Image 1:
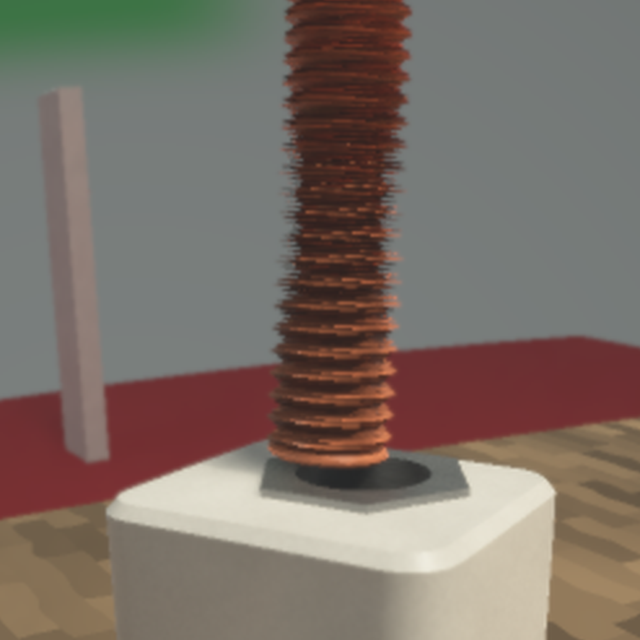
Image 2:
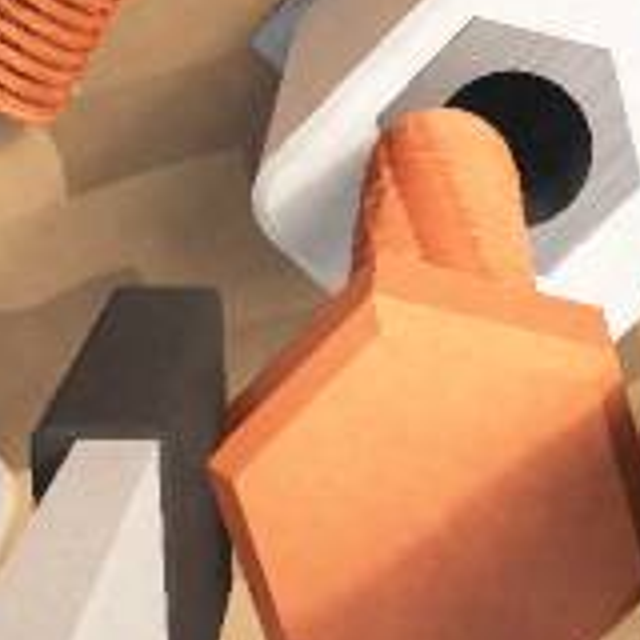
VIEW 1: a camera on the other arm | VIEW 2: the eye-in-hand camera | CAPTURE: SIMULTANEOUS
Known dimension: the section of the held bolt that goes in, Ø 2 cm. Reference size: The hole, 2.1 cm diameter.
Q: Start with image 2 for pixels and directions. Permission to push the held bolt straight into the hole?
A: Not yet. Swing the held bolt's back end 5 degrees away from the viewer, pivoting on its tip. Shift the held bolt 9 mm to the right and 3 mm toward the viewer. Then guide it straight in.
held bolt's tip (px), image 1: (327, 454)
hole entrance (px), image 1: (363, 472)
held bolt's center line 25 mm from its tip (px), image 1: (336, 297)
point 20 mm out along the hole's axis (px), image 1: (361, 341)
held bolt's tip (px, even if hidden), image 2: (441, 181)
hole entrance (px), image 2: (510, 151)
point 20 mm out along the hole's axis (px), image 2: (516, 200)
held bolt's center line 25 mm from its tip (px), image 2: (441, 227)
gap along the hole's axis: 1 mm
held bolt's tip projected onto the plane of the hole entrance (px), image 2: (441, 179)
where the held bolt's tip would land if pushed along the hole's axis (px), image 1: (327, 460)
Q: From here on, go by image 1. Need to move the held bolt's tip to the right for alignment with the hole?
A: yes
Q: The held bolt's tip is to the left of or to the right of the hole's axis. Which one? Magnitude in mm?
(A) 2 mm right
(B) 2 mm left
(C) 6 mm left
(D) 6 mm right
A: C
